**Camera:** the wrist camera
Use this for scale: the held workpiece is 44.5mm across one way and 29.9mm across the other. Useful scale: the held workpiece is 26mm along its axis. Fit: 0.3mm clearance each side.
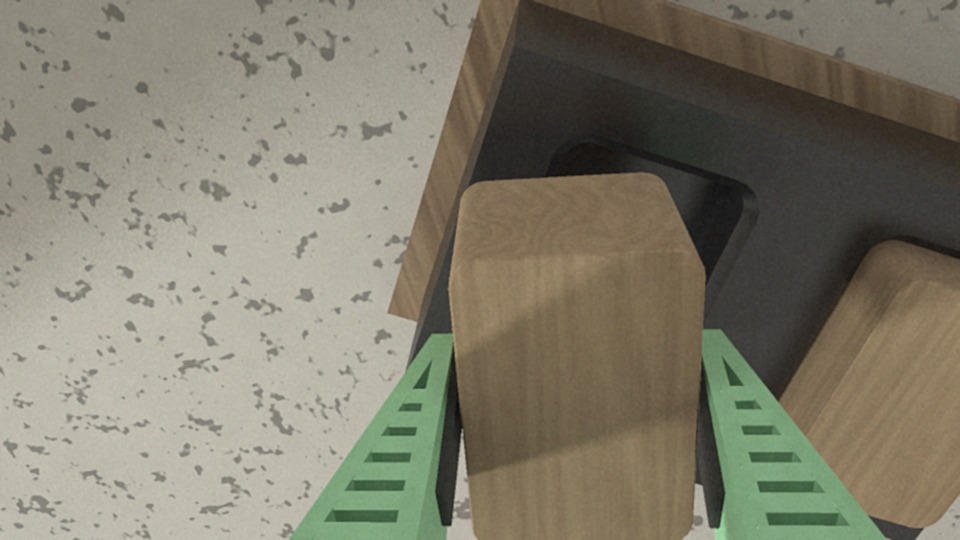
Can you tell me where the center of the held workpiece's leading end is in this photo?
(566, 313)
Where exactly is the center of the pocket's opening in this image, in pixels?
(611, 288)
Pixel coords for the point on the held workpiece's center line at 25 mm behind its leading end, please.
(578, 408)
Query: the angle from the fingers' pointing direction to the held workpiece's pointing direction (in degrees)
14 degrees
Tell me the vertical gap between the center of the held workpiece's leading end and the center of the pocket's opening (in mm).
13 mm
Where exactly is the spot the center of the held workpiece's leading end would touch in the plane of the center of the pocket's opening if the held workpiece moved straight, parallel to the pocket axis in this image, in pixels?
(564, 272)
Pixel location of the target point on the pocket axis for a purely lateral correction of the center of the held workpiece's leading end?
(617, 330)
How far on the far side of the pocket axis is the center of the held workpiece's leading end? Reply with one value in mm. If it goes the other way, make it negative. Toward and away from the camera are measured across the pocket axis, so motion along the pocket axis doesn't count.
-4
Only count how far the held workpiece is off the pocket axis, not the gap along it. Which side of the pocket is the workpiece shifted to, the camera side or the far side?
The camera side, 4 mm.
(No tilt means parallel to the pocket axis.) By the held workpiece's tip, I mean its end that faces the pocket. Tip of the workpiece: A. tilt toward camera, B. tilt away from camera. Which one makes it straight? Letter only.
A
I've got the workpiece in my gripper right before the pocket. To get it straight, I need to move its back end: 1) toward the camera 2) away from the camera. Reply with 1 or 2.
2
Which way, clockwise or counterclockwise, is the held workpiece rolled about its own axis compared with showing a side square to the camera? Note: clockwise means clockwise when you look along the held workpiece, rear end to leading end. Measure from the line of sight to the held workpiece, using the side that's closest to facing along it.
clockwise
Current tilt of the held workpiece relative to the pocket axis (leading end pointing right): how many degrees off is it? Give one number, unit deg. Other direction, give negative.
-2
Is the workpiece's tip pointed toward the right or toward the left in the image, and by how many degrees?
Toward the left, 2°
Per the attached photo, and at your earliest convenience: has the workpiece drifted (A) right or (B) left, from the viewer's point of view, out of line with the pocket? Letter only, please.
B
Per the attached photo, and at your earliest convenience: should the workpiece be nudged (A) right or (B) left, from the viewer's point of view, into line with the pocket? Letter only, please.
A
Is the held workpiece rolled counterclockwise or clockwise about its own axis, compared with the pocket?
counterclockwise
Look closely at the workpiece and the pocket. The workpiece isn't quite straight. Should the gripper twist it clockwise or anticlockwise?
clockwise
